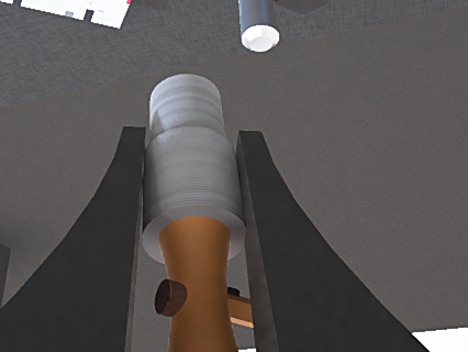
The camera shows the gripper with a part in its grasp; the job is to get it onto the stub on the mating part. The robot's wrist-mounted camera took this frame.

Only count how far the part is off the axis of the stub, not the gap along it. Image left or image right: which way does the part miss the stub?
Image left
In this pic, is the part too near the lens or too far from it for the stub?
Too far
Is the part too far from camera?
Yes
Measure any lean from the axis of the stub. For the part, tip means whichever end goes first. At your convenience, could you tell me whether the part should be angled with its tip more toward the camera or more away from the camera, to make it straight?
Toward
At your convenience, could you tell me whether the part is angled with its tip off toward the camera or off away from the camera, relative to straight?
Away
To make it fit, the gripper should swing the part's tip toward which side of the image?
Right
